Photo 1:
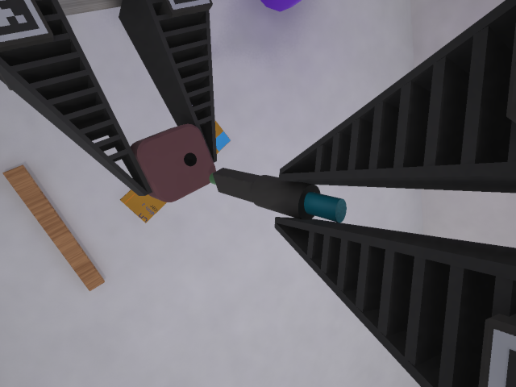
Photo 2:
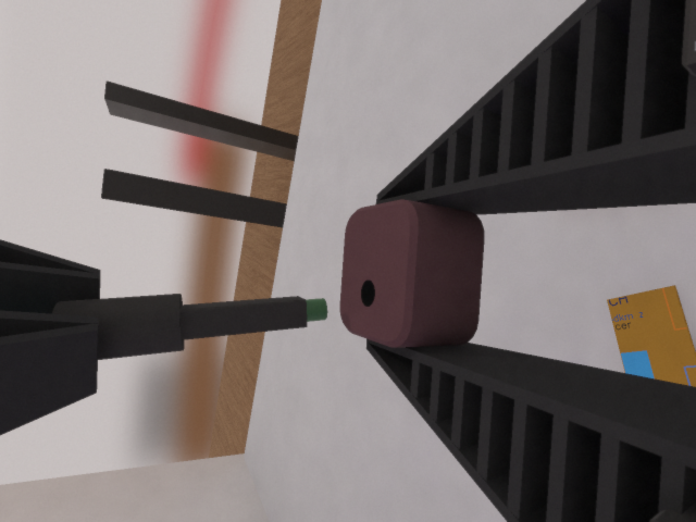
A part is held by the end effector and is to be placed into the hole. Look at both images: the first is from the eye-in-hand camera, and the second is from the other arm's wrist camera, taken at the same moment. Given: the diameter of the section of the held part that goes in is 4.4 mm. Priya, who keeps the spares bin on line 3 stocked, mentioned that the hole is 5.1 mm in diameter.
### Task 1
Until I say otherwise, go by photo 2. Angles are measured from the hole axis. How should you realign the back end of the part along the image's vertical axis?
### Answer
Tilt it up
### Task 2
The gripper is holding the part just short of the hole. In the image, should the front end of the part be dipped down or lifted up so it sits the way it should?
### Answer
down
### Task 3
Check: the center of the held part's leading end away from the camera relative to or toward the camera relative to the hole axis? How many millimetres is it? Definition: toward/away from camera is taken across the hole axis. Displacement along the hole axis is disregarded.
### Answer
away, 9.7 mm
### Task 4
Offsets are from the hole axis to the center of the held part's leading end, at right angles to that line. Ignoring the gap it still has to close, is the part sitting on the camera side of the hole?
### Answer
No
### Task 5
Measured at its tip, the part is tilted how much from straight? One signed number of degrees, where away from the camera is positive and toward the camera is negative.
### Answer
-10°
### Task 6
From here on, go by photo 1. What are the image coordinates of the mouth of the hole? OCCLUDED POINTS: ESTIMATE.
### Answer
(190, 159)
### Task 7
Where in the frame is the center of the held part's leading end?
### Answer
(213, 178)
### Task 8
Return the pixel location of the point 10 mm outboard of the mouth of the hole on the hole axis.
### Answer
(201, 159)
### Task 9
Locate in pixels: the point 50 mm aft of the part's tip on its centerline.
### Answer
(324, 206)
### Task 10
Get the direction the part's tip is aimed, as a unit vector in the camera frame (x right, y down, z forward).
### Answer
[-0.69, -0.20, 0.69]
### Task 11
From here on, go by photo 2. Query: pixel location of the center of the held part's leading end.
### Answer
(324, 309)
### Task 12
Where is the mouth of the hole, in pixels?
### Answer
(367, 293)
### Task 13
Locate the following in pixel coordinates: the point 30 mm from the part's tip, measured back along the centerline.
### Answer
(162, 323)
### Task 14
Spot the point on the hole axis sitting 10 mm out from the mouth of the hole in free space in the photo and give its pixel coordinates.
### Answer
(319, 291)
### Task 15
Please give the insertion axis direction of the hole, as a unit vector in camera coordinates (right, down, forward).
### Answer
[0.87, 0.06, 0.48]
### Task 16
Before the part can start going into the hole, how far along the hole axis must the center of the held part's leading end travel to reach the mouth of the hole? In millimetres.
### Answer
4.2 mm
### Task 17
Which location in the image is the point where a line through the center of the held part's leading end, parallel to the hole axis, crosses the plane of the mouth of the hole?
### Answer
(342, 309)
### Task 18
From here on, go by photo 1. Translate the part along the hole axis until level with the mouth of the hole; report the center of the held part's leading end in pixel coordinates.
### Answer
(209, 177)
